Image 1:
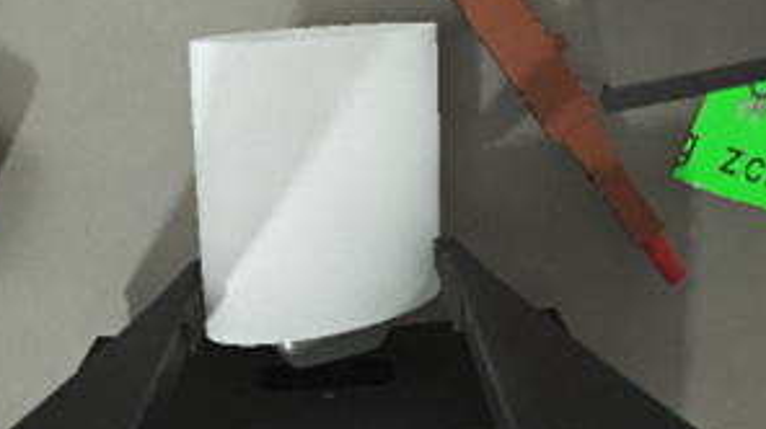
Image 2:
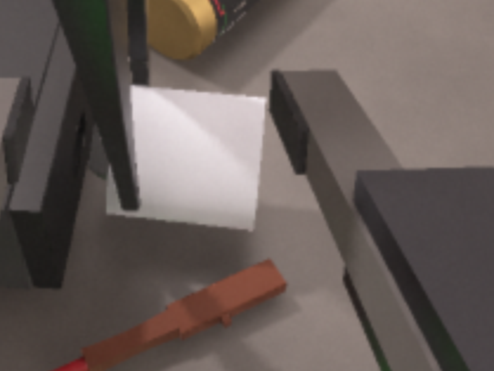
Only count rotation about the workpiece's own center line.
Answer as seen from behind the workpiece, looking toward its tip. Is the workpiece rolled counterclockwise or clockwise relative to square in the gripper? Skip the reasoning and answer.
Counterclockwise
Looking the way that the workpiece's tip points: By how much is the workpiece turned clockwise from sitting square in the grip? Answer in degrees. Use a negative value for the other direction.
-30
